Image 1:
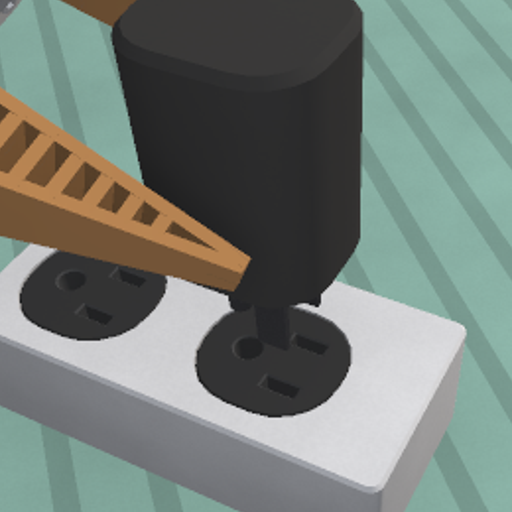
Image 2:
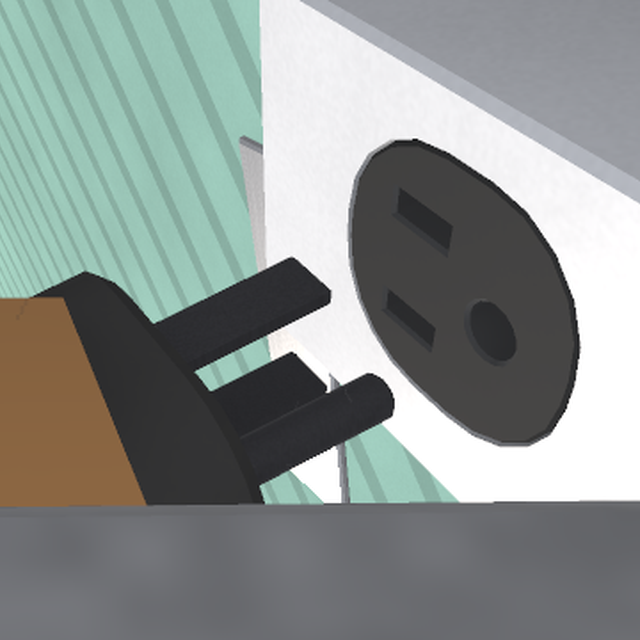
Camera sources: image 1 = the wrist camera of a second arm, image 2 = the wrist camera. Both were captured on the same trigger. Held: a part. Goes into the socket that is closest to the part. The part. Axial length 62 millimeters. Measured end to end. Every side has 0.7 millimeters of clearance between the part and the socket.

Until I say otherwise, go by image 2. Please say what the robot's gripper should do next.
It's lined up and straight, so slide it straight in.
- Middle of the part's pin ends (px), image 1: (267, 314)
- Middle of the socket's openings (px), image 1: (273, 356)
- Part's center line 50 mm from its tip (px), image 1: (245, 87)
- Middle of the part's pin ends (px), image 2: (343, 357)
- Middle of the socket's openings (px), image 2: (447, 299)
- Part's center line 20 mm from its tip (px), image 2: (162, 448)
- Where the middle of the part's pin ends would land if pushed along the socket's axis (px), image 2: (450, 303)
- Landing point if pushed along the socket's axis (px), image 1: (271, 354)
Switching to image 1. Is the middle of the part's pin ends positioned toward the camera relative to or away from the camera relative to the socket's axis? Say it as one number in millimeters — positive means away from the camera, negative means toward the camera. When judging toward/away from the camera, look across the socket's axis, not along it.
0.4
